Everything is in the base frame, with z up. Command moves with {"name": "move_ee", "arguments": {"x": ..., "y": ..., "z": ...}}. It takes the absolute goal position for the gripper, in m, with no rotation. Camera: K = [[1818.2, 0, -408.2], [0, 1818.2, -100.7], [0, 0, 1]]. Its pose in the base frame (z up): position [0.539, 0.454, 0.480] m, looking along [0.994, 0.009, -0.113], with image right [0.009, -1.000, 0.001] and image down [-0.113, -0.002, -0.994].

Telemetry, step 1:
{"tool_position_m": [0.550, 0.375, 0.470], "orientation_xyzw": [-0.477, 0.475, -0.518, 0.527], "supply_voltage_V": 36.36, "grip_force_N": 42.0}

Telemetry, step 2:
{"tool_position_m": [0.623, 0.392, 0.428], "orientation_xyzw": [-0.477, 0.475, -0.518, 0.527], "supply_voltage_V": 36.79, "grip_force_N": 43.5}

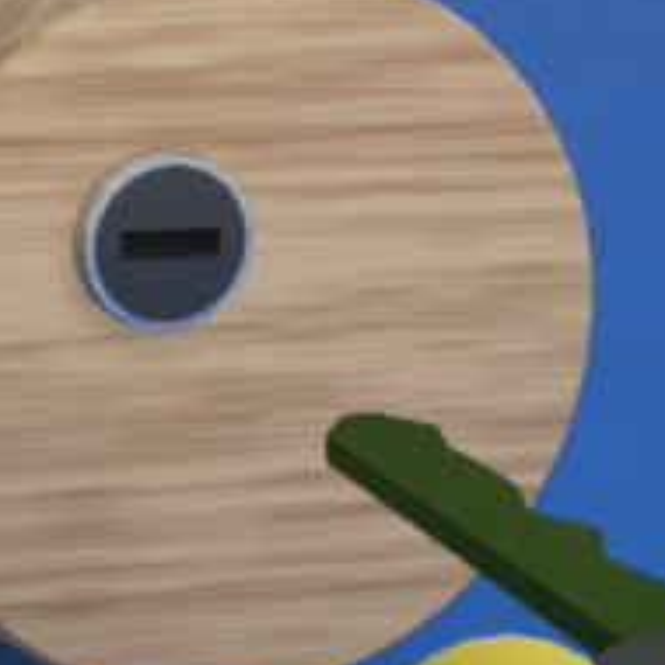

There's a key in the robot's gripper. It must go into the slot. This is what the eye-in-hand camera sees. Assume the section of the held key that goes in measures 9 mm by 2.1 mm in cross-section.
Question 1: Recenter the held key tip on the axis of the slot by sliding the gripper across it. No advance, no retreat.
{"name": "move_ee", "arguments": {"x": 0.623, "y": 0.389, "z": 0.431}}
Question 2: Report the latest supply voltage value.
36.79 V
